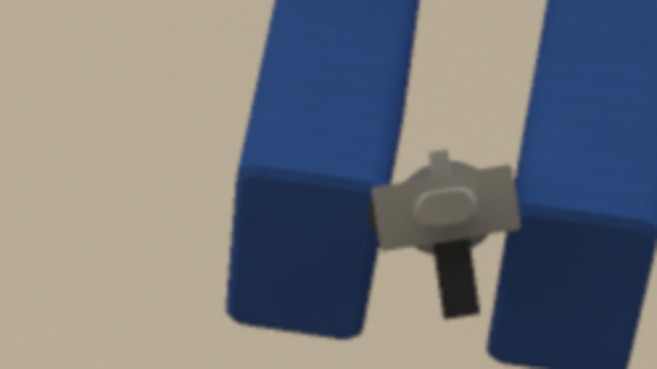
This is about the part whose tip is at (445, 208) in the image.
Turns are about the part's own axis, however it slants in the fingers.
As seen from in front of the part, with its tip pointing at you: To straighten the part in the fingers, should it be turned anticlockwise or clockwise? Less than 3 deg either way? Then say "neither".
clockwise

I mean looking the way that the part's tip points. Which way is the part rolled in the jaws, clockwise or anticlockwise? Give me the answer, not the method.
clockwise
